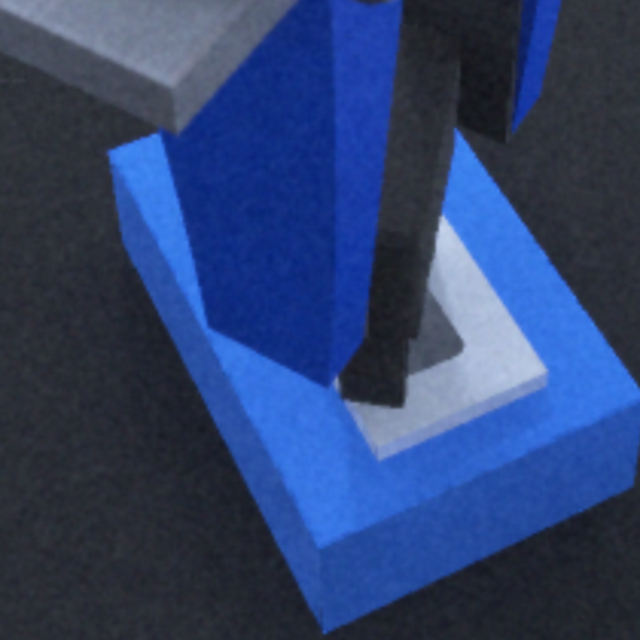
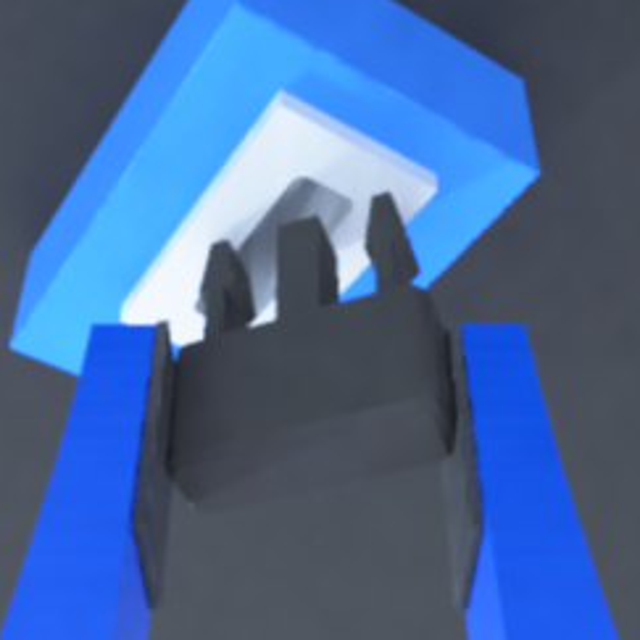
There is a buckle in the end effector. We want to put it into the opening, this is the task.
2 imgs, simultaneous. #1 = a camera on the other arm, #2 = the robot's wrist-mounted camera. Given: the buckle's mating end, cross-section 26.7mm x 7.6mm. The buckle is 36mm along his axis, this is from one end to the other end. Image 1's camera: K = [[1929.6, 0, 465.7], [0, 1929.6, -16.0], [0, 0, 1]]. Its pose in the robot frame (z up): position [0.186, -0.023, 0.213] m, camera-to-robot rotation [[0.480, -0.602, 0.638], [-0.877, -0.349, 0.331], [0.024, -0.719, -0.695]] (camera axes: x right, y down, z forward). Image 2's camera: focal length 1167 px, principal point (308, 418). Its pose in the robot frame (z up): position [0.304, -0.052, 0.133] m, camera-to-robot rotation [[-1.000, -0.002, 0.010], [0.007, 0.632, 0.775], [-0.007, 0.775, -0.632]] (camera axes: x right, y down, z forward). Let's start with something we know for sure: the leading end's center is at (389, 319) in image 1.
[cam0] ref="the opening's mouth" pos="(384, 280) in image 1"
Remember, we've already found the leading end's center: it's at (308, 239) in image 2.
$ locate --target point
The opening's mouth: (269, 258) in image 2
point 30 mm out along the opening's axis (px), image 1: (383, 116)
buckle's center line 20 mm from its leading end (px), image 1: (392, 216)
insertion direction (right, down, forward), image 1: [-0.02, 0.72, 0.69]
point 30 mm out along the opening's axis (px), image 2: (261, 443)
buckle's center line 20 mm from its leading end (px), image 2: (308, 354)
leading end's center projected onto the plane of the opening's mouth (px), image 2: (308, 237)
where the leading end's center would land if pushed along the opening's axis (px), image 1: (389, 321)

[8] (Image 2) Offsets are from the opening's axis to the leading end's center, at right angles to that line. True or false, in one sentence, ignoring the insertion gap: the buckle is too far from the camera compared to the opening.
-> False, it is not too far from the camera.

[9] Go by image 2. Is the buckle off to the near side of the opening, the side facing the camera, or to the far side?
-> near

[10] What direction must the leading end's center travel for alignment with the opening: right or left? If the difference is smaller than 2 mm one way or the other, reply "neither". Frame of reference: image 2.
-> left

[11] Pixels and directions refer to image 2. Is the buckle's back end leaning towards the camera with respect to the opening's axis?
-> yes

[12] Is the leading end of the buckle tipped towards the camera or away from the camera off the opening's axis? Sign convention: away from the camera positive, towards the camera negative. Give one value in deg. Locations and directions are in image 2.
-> 2

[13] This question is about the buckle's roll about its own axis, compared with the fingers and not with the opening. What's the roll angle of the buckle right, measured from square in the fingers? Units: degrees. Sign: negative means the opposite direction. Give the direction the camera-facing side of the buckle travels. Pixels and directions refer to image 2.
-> -21

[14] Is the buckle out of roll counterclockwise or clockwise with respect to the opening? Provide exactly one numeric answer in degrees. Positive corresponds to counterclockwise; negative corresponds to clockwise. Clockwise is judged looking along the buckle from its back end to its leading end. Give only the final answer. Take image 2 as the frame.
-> -37

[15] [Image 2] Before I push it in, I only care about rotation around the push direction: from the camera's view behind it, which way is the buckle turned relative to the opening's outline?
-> Clockwise

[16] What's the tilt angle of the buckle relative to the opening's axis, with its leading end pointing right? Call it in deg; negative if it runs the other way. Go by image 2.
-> 0

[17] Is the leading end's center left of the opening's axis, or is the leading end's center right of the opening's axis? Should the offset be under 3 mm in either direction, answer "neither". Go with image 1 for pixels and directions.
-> neither
